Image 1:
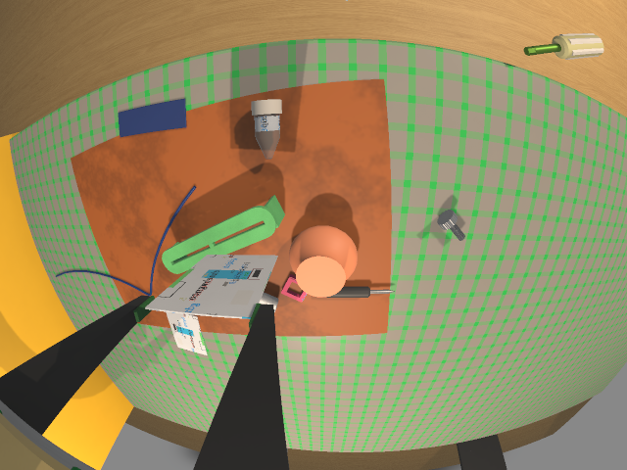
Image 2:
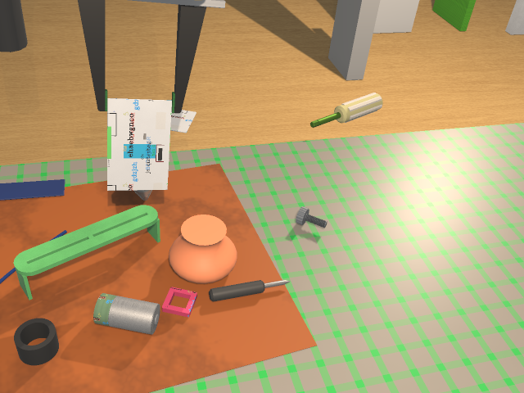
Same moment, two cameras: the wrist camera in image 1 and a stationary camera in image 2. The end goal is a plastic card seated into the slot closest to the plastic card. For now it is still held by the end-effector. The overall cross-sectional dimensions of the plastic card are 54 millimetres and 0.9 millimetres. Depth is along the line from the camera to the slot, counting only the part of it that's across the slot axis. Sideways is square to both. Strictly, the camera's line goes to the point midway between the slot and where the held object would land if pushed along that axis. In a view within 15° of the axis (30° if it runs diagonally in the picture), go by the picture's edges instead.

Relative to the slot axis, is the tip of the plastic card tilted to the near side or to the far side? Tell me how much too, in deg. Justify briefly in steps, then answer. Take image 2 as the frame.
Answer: Tip at [137, 190]
50 mm back along its center line: [139, 139]
If it were straight, that would be at [134, 144]
The difference has a component of 6.8 px to the far side
At about 0.64 px/mm, that's 6.8 / 0.64 = 10.6 mm
Its rear end leans asin(10.6 / 50) = 12° that way, so its tip points to the near side
Answer: near side, 12 degrees
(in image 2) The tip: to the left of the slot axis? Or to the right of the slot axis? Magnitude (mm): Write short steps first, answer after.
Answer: Tip at [137, 190], slot at [120, 224]
Gap along the axis ≈ 38.0 mm
Pushed straight in, it lands at [139, 221]
Its miss has a component of 19.4 px right
Scale that way ≈ 1.07 px/mm
Offset = 19.4 / 1.07 = 18.1 mm
Answer: right, 18.1 mm
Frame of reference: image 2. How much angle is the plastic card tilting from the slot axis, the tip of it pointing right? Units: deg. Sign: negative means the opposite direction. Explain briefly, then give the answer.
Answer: Tip at [137, 190]
50 mm back along its center line: [139, 139]
If it were straight, that would be at [134, 144]
The difference has a component of 5.3 px right
At about 1.17 px/mm, that's 5.3 / 1.17 = 4.5 mm
Its rear end leans asin(4.5 / 50) = 5° that way, so its tip points left
Answer: -5
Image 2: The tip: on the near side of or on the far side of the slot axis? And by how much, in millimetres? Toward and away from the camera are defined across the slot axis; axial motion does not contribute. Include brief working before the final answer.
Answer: Image 2: tip at [137, 190], slot at [120, 224]
Image 1: tip at [241, 255], slot at [236, 234]
Let g be the gap along the axis, d the offset away from image 2's camera, and s the offset to the right in image 2
s ≈ 18.1 mm
In image 2 it looks 29.3 mm out along the axis: 0.75 g + 0.66 d - 0.01 s = 29.3
In image 1 it looks 9.8 mm out along the axis: 0.55 g - 0.63 d - 0.55 s = 9.8
Solving: g = 37.8 mm, d = 1.7 mm
Answer: far side, 1.7 mm
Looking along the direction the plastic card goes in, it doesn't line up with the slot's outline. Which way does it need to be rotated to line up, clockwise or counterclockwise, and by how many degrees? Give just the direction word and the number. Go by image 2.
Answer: counterclockwise 24
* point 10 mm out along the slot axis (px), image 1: [232, 239]
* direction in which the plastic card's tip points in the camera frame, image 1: [0.00, -0.23, 0.97]
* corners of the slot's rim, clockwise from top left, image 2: [92, 234], [146, 212], [147, 214], [93, 236]
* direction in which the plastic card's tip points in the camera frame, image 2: [-0.12, 0.90, 0.43]
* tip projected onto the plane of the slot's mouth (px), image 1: [256, 233]
